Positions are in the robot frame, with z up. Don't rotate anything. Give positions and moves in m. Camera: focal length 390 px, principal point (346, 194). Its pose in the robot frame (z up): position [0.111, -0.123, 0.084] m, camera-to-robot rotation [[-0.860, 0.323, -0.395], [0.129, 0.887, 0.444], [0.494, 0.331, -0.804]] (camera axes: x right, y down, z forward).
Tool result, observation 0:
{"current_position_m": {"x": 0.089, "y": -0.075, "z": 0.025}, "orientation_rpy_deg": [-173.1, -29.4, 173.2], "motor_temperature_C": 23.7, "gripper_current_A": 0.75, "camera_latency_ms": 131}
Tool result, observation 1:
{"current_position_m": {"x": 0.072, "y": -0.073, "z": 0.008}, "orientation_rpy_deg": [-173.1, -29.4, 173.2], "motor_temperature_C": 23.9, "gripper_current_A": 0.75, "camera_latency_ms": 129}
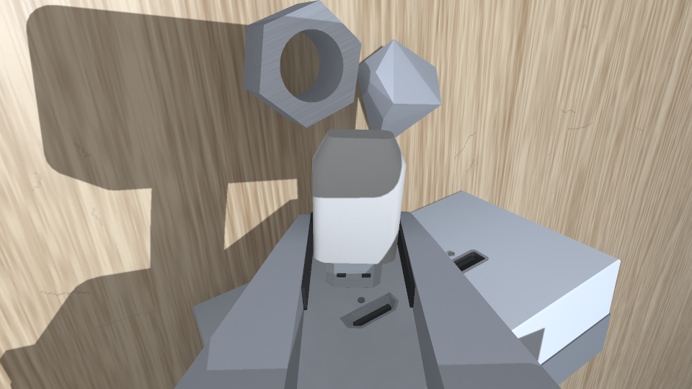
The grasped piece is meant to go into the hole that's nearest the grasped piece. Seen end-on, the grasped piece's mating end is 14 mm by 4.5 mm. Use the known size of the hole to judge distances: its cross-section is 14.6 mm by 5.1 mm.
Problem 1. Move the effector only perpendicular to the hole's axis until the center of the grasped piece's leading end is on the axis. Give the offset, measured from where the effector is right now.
{"x": -0.003, "y": 0.000, "z": 0.003}
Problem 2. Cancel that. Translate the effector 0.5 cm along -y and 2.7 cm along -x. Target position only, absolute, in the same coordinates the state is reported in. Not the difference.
{"x": 0.045, "y": -0.078, "z": 0.008}
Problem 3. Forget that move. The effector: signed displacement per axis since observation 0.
{"x": -0.017, "y": 0.002, "z": -0.017}
